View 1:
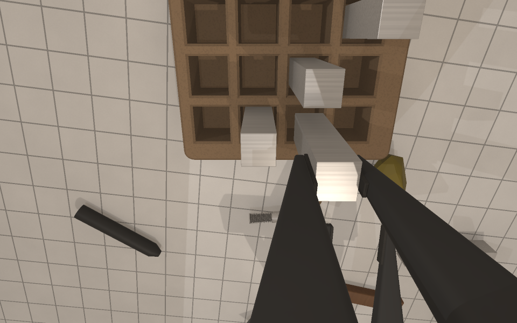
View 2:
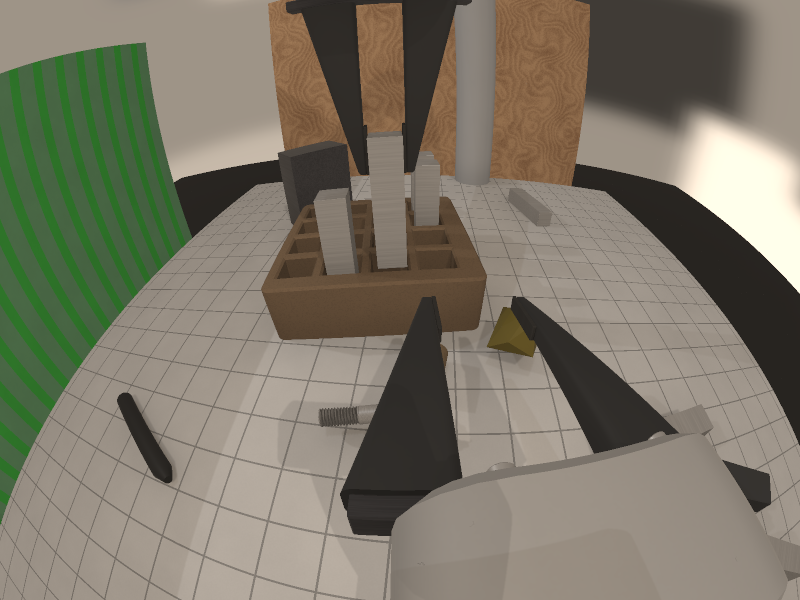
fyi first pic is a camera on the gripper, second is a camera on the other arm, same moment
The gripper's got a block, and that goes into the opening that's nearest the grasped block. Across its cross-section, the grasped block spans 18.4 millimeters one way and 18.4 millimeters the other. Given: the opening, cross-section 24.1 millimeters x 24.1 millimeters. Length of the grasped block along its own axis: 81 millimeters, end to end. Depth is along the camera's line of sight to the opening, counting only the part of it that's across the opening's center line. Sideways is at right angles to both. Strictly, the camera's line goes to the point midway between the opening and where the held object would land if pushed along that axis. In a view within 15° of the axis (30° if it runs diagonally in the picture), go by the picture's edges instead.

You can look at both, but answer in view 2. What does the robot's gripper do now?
It's lined up and straight, so slide it straight in.
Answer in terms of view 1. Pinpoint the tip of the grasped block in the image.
[308, 126]
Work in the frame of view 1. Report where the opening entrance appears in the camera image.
[305, 124]
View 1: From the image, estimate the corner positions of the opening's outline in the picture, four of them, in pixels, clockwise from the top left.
[287, 106], [324, 106], [321, 141], [286, 141]
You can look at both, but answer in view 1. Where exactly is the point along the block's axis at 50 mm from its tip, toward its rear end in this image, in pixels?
[322, 154]
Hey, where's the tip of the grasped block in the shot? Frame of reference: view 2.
[392, 260]
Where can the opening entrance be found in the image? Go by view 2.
[389, 259]
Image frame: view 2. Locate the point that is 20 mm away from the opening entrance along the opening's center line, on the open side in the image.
[387, 232]
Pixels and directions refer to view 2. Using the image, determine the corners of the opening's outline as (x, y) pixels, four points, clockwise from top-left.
[371, 251], [406, 249], [408, 269], [370, 271]
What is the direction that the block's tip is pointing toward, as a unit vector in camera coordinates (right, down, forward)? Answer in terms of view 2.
[0.03, 0.76, 0.65]
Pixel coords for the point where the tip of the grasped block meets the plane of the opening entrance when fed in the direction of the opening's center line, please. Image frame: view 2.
[392, 260]
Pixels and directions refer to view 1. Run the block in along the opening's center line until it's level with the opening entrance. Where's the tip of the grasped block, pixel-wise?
[308, 126]
